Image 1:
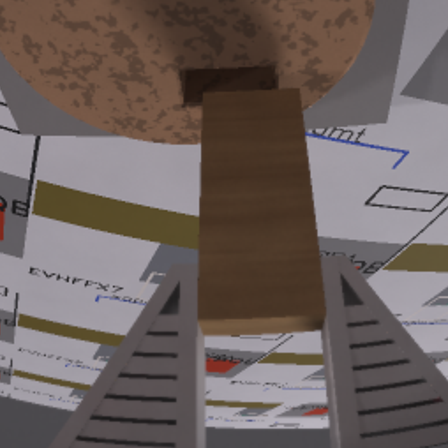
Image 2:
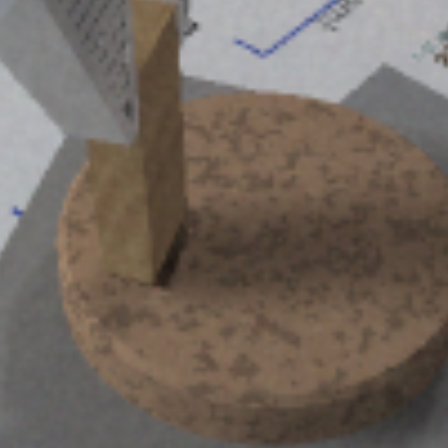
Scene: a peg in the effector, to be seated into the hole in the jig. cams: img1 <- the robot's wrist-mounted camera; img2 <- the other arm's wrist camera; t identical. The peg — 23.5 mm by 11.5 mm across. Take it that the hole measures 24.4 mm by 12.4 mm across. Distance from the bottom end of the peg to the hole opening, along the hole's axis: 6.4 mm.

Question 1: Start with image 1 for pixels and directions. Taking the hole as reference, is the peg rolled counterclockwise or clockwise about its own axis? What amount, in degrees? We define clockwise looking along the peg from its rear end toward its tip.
0.0 degrees
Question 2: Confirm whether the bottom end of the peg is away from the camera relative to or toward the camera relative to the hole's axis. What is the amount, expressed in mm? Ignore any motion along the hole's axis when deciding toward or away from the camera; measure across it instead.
Away, 0.1 mm
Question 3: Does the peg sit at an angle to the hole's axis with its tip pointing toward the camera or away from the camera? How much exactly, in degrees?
Toward, 2.7 degrees
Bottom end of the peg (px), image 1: [251, 105]
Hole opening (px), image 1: [228, 87]
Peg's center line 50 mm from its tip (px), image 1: [260, 295]
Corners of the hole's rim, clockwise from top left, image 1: [178, 72], [275, 67], [275, 101], [183, 105]
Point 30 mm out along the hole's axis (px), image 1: [229, 183]
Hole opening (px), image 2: [156, 240]
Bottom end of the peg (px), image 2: [146, 239]
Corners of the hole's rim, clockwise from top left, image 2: [147, 197], [198, 209], [164, 287], [111, 273]
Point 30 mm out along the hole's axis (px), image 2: [154, 144]
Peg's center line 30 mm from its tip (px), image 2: [137, 139]
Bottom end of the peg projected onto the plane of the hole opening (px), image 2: [146, 258]
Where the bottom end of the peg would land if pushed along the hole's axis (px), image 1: [250, 87]
